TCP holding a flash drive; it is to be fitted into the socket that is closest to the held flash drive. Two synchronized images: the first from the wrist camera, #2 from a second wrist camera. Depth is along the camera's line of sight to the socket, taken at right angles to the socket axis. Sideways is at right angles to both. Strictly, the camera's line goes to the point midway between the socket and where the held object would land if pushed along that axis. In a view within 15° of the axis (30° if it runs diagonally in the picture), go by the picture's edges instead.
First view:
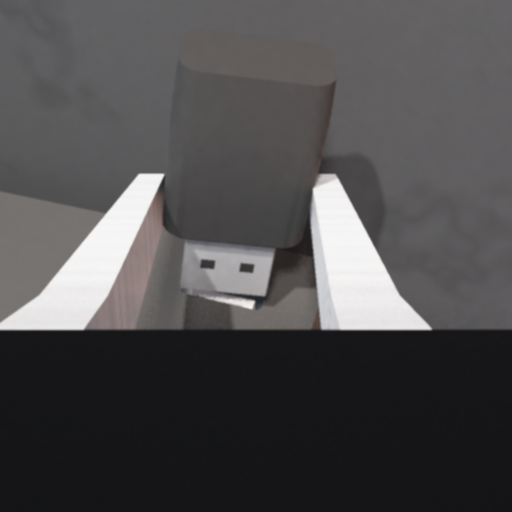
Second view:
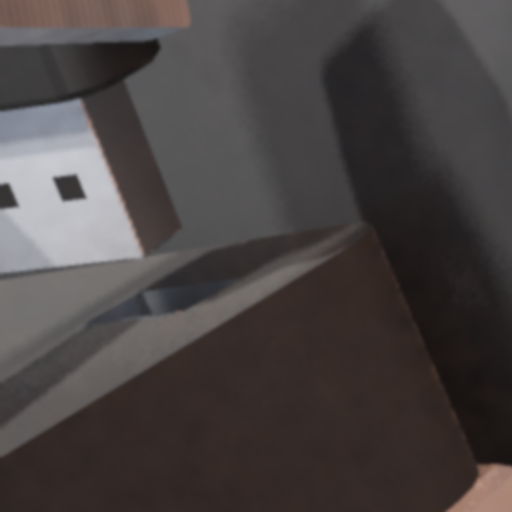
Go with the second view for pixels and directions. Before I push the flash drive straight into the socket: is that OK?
No. Tilt the flash drive's tail end 3° left and 9° farther from the camera, pivoting on its tip. Twist it 17° clockwise, as seen from its tail end. Move the flash drive 2.5 mm right and 3.0 mm farther from the camera. Then push it straight in.
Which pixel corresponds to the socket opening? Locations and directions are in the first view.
(224, 289)
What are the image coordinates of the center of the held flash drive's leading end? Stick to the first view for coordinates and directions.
(223, 280)
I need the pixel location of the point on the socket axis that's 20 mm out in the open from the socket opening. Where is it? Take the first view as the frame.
(219, 183)
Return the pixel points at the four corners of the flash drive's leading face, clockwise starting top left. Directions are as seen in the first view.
(182, 264), (266, 273), (265, 297), (179, 289)
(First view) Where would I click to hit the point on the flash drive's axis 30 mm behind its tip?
(249, 113)
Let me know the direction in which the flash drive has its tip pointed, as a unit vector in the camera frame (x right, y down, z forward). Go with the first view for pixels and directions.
[-0.14, 0.72, 0.68]
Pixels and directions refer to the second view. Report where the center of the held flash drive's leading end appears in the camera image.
(90, 252)
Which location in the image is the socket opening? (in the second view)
(159, 302)
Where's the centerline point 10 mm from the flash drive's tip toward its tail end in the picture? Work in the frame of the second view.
(33, 118)
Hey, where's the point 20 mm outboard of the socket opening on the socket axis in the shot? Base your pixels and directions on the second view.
(35, 42)
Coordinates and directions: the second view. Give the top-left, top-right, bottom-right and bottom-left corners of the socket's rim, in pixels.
(79, 326), (139, 292), (241, 278), (181, 313)
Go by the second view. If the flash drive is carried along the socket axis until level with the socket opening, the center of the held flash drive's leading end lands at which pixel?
(125, 326)
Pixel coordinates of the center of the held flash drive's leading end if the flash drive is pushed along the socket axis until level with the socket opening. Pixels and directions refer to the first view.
(225, 308)
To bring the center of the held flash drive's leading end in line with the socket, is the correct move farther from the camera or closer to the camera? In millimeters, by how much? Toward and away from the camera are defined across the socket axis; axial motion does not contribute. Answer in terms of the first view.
Farther, 4.0 mm
